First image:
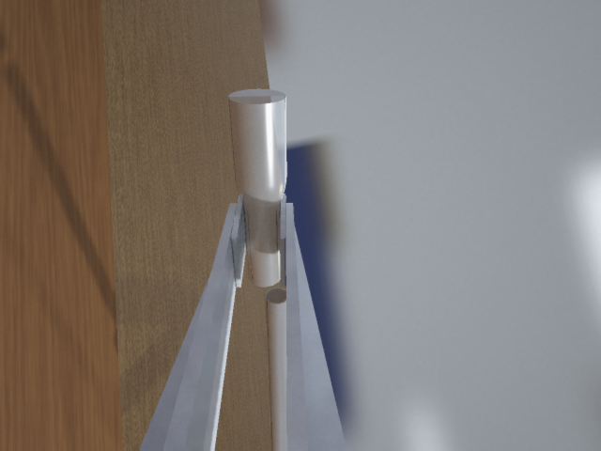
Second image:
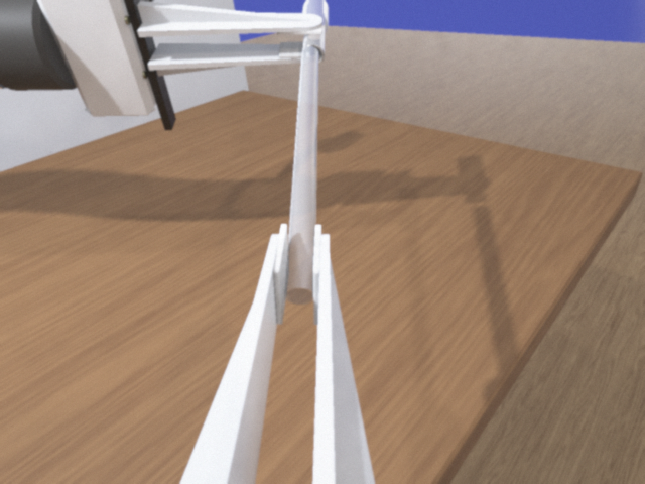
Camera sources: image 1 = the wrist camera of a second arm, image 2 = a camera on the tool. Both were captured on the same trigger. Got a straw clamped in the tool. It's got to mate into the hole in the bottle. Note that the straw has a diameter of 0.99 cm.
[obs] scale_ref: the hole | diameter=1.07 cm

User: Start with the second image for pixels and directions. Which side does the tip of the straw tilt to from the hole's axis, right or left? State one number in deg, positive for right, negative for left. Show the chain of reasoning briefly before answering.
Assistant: Tip at (310, 54)
50 mm back along its center line: (308, 100)
If it were straight, that would be at (307, 99)
The difference has a component of 0.7 px right
At about 1.97 px/mm, that's 0.7 / 1.97 = 0.4 mm
Its back end leans asin(0.4 / 50) = 0° that way
Final answer: 0
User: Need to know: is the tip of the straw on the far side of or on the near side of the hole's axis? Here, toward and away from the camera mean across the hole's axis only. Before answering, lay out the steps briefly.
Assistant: The second image: tip at (310, 54), hole at (313, 55)
The first image: tip at (277, 295), hole at (265, 276)
Let g be the gap along the axis, d the offset away from the second image's camera, and s the offset to the right in the second image
s ≈ -1.9 mm
In the second image it looks -0.4 mm out along the axis: 0.42 g + 0.91 d + 0.01 s = -0.4
In the first image it looks 8.0 mm out along the axis: 0.77 g - 0.63 s = 8.0
Solving: g = 8.8 mm, d = -4.5 mm
Final answer: near side
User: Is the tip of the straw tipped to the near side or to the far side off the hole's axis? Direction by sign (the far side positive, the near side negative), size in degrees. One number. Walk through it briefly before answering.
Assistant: If it were straight, the straw would be seen about 25° from end-on
It's seen about 25° from end-on
Its back end leans 25 - 25 = 0°
Final answer: 0
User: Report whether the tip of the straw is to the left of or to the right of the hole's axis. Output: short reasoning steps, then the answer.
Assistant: Tip at (310, 54), hole at (313, 55)
Gap along the axis ≈ 8.8 mm
Pushed straight in, it lands at (310, 48)
Its miss has a component of 3.2 px left
Scale that way ≈ 1.66 px/mm
Offset = 3.2 / 1.66 = 1.9 mm
Final answer: left
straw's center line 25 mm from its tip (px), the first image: (277, 338)
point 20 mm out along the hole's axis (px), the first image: (266, 313)
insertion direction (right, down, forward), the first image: [0.01, -0.85, -0.52]
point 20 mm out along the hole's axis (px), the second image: (312, 71)
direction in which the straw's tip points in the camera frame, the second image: [0.00, -0.74, 0.67]
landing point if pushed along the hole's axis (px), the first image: (276, 278)
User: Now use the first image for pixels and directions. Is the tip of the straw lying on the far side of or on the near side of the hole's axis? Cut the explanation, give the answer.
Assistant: near side
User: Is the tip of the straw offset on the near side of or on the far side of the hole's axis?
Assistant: near side
